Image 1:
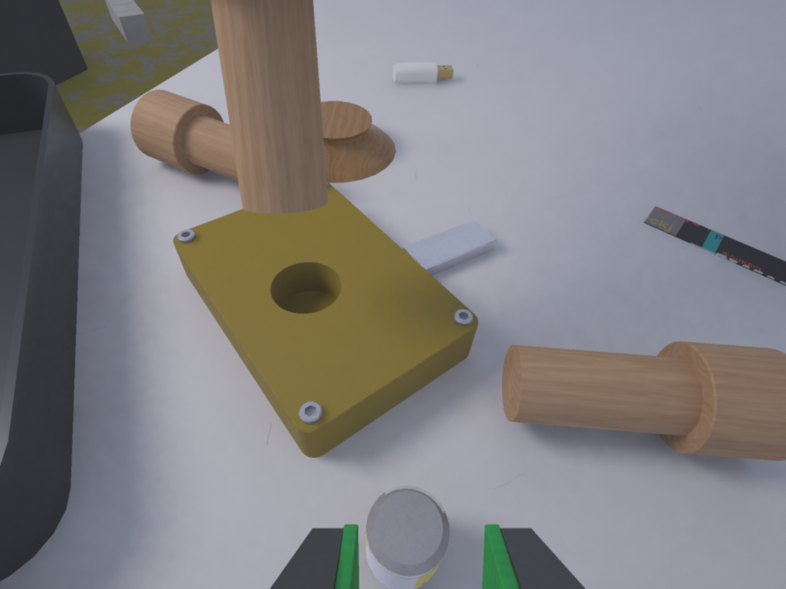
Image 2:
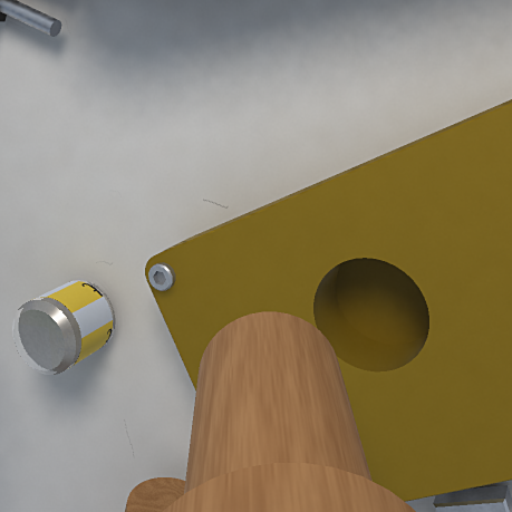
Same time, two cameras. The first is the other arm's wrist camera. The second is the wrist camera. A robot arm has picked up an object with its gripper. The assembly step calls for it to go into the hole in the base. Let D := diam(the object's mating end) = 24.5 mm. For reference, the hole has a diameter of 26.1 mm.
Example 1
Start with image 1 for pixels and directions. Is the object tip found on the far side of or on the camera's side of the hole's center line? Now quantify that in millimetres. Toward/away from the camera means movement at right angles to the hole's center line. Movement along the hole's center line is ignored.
6 mm to the camera's side
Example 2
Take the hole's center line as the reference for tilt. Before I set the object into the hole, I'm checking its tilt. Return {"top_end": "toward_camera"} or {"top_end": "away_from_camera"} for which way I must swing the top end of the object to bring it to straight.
{"top_end": "toward_camera"}
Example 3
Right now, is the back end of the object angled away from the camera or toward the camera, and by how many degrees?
Away from the camera, 24.2 degrees
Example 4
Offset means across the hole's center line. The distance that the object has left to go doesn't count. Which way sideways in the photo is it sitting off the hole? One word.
left
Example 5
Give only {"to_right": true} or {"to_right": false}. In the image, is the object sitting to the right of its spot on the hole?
{"to_right": false}
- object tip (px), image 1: (286, 203)
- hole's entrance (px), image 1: (306, 286)
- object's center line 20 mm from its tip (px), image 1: (277, 130)
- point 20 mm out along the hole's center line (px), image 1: (300, 246)
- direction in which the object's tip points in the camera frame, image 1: [0.02, 0.91, 0.41]
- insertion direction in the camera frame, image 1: [-0.05, 0.67, 0.74]
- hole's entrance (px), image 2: (369, 315)
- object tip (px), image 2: (269, 378)
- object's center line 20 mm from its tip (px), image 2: (274, 440)
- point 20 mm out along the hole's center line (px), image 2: (343, 348)
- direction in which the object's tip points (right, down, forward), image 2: [0.00, -0.20, 0.98]
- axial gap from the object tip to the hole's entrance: 43 mm
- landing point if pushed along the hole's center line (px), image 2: (342, 300)
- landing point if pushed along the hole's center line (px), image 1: (300, 300)
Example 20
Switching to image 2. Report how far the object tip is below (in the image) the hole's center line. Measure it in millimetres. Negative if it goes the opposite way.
-2
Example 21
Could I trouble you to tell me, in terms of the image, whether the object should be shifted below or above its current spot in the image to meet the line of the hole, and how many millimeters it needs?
Below, 2 mm
